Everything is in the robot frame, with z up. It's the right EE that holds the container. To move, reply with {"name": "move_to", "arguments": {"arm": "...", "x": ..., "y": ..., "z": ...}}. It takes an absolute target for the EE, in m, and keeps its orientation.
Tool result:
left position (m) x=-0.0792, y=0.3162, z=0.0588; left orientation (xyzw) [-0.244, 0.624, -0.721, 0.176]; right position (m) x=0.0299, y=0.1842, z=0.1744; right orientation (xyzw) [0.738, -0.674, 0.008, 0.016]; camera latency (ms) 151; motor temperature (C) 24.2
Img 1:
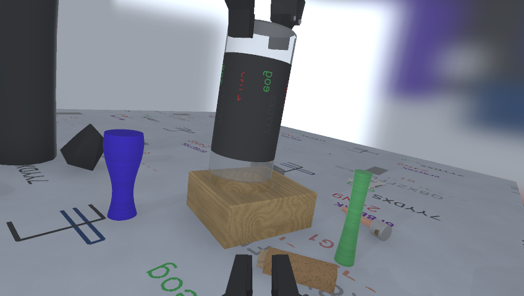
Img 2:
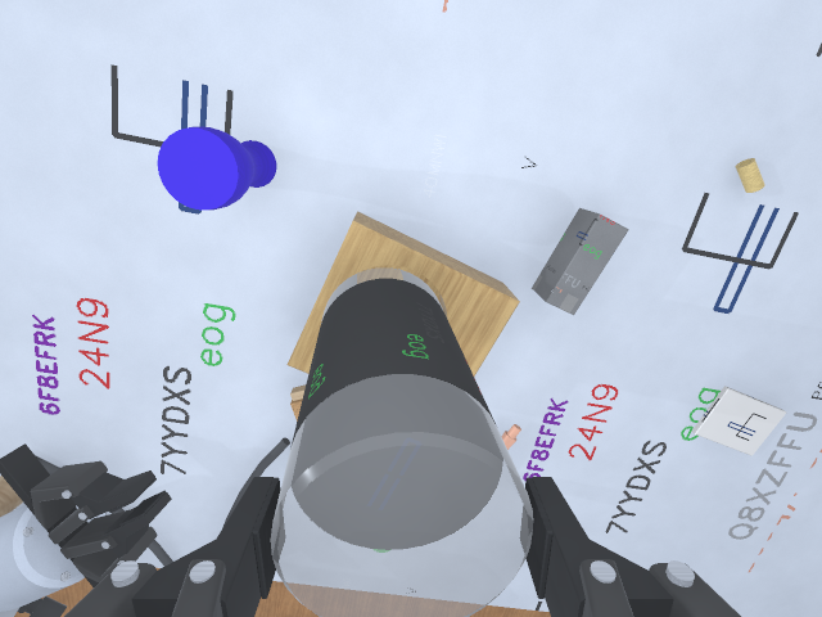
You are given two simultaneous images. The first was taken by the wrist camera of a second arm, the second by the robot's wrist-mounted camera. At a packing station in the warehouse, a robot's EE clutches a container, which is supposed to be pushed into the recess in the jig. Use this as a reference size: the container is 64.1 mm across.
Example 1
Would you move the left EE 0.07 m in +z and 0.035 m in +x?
{"name": "move_to", "arguments": {"arm": "left", "x": -0.0442, "y": 0.3162, "z": 0.1288}}
